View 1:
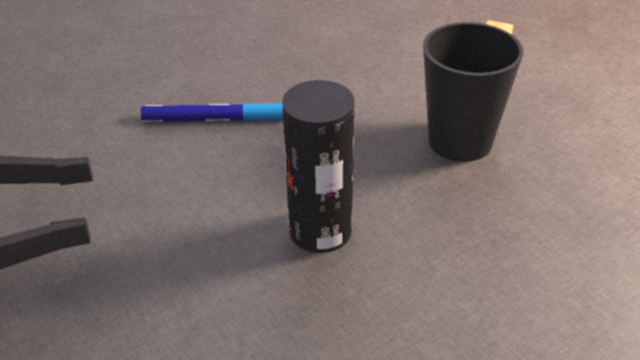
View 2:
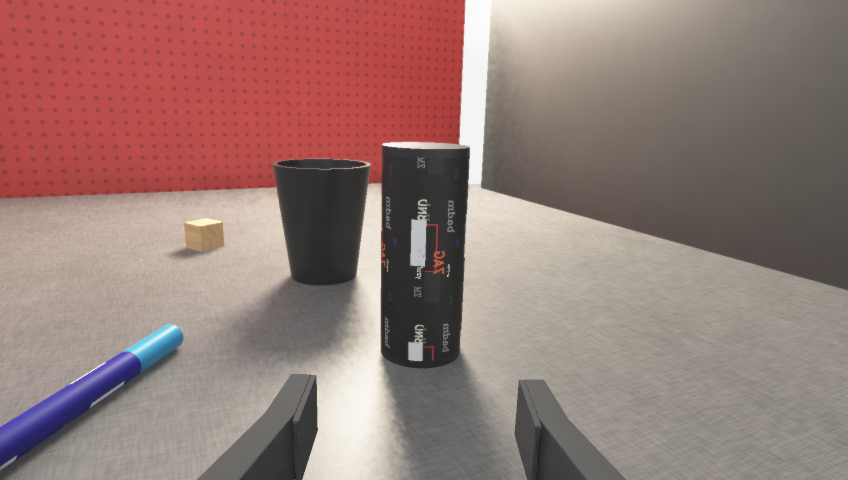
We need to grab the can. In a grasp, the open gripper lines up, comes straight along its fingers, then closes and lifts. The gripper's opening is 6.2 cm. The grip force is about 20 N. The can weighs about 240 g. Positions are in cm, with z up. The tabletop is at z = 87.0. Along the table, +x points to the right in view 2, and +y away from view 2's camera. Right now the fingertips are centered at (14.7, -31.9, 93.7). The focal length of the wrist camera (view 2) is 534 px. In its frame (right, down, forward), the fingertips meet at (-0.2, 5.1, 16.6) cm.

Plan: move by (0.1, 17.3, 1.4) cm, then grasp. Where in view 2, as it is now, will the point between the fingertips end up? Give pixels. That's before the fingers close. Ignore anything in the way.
(422, 232)

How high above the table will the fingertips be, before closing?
8.1 cm

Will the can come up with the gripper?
Yes.
